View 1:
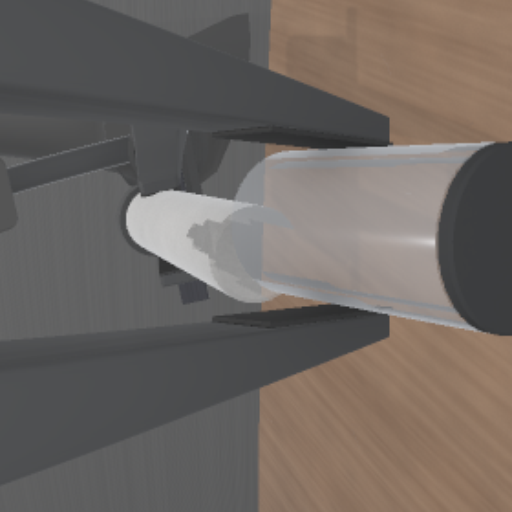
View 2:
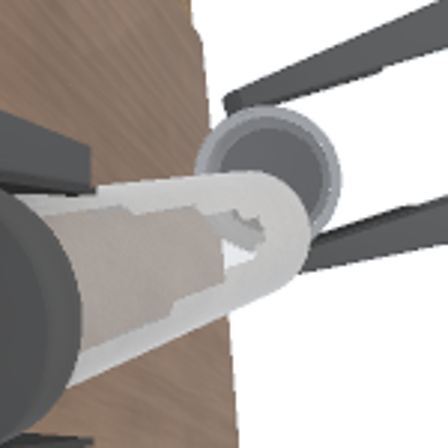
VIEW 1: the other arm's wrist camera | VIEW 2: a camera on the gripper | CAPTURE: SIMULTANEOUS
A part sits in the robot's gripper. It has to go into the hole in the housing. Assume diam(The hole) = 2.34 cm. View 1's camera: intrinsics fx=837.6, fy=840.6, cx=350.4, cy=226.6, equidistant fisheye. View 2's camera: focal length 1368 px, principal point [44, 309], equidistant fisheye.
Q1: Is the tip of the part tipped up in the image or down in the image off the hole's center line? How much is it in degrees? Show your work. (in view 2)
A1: Tip at [250, 233]
50 mm back along its center line: [157, 259]
If it were straight, that would be at [241, 247]
The difference has a component of 13.4 px down in the image
At about 7.44 px/mm, that's 13.4 / 7.44 = 1.8 mm
Its tail end leans asin(1.8 / 50) = 2° that way, so its tip points up in the image
Answer: 2 degrees up
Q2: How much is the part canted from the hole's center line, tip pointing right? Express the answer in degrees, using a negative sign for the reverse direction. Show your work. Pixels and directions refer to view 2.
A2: Tip at [250, 233]
50 mm back along its center line: [157, 259]
If it were straight, that would be at [241, 247]
The difference has a component of 84.5 px left
At about 7.42 px/mm, that's 84.5 / 7.42 = 11.4 mm
Its tail end leans asin(11.4 / 50) = 13° that way, so its tip points right
Answer: 13
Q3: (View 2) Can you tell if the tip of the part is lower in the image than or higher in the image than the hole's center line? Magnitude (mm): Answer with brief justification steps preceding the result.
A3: Tip at [250, 233], hole at [267, 179]
Gap along the axis ≈ 21.3 mm
Pushed straight in, it lands at [253, 229]
Its miss has a component of 49.8 px down in the image
Scale that way ≈ 5.41 px/mm
Offset = 49.8 / 5.41 = 9.2 mm
Answer: 9.2 mm lower
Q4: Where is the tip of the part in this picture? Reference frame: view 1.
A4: [257, 255]
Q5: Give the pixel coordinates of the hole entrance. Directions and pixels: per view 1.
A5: [293, 222]
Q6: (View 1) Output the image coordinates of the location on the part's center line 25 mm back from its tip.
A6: [225, 243]
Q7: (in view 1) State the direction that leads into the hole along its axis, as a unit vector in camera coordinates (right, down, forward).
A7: [0.62, 0.05, -0.79]
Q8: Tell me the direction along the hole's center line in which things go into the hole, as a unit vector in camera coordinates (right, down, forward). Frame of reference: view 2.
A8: [0.17, -0.09, 0.98]
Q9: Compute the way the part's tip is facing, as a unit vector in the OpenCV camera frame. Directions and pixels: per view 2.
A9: [0.39, -0.12, 0.91]
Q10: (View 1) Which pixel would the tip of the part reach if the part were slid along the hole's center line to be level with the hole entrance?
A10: [314, 263]
